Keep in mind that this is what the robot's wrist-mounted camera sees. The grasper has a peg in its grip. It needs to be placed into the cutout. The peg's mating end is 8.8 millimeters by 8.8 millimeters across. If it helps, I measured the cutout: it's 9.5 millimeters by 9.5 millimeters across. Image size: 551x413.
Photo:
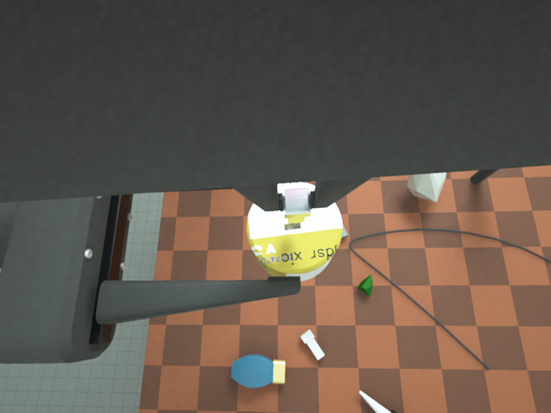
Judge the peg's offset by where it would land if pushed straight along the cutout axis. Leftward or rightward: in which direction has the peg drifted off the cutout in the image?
Rightward
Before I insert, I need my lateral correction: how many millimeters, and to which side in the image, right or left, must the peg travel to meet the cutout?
1.9 mm, left
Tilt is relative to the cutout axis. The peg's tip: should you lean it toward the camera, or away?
toward
